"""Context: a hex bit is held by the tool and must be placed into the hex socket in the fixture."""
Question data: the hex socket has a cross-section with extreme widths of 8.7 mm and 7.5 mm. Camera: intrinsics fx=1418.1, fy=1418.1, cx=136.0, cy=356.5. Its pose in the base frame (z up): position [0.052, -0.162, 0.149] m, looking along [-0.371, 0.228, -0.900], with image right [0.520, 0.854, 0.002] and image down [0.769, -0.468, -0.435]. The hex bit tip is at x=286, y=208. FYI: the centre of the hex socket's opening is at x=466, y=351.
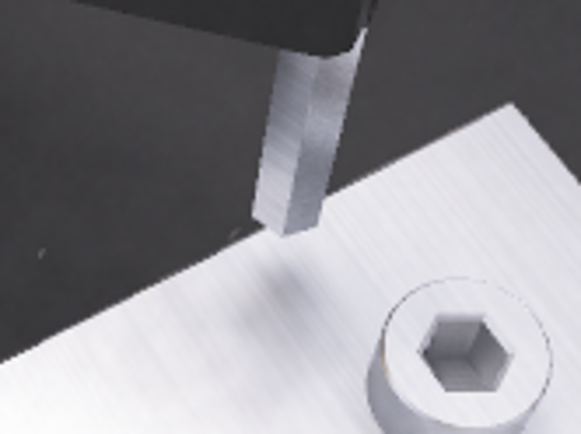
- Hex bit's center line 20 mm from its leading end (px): x=310, y=92
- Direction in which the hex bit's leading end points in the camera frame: [-0.01, 0.44, 0.90]

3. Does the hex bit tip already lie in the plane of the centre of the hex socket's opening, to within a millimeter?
Yes
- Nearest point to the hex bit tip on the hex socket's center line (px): x=467, y=350
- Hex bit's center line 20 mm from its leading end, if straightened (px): x=307, y=93
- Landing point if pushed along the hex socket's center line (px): x=286, y=209

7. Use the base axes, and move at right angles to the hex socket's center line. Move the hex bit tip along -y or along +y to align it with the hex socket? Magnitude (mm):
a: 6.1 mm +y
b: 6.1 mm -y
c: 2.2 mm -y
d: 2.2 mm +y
a

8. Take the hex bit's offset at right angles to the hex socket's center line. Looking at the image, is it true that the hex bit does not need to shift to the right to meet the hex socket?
No

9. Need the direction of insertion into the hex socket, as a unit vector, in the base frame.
[0.00, 0.00, -1.00]

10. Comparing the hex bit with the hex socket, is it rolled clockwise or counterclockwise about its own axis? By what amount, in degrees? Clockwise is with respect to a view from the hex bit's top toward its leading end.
Counterclockwise, 18.9°

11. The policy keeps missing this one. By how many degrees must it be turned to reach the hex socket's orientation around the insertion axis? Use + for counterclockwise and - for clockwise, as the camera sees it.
-18.9°

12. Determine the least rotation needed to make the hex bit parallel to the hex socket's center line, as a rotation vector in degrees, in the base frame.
[1, 0, 0]

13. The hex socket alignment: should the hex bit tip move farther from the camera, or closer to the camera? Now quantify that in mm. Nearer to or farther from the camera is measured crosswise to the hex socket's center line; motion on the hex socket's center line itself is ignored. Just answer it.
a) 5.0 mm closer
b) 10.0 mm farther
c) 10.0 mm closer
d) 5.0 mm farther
c

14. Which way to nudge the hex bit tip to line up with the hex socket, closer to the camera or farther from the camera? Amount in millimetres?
Closer, 10.0 mm
